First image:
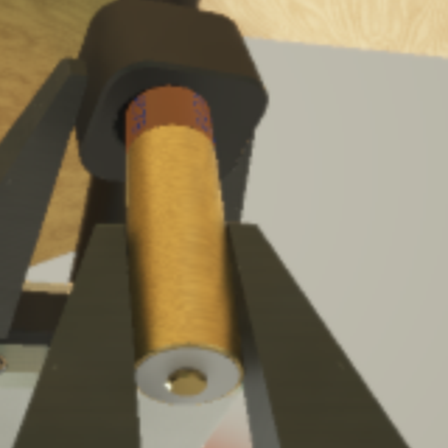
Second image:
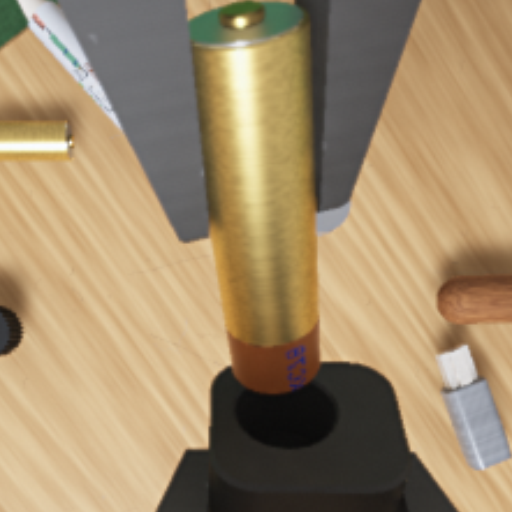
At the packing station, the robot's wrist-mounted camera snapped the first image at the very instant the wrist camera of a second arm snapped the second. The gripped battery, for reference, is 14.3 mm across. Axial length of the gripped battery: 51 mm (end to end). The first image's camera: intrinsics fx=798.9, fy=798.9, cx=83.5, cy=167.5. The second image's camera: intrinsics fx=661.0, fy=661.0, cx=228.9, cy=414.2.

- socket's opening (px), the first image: [160, 123]
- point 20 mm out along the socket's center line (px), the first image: [183, 205]
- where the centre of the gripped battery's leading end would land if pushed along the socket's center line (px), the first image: [162, 99]
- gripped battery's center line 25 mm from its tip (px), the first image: [175, 227]
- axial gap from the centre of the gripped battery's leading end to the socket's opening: 5.0 mm
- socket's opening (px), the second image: [285, 408]
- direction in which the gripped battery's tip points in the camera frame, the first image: [0.03, -0.69, 0.72]
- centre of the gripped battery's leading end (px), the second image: [276, 363]
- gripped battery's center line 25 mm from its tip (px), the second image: [262, 227]
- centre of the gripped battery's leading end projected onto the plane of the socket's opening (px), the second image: [274, 385]
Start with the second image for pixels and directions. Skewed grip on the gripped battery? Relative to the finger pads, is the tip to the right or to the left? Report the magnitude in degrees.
2° right
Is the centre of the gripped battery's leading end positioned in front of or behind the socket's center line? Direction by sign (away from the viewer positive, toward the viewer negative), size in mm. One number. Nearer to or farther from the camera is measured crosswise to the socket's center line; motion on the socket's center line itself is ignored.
5.1
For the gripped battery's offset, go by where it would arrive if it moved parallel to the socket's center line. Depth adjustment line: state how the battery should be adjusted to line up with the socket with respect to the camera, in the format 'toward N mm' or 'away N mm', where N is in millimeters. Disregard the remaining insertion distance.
toward 5.1 mm
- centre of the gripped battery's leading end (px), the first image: [167, 117]
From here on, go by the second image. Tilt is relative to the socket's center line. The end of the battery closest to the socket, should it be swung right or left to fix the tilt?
It should be swung left.
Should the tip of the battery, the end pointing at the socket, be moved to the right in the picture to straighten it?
No
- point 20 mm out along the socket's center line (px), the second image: [298, 308]
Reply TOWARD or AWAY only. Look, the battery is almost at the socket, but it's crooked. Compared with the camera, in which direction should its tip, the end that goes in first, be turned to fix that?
TOWARD
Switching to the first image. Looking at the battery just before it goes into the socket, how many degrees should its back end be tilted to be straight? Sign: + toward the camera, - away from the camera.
-3°
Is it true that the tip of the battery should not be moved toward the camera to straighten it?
No
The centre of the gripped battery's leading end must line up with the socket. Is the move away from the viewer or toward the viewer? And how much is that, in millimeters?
5.4 mm away
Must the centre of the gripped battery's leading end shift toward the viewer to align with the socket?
no
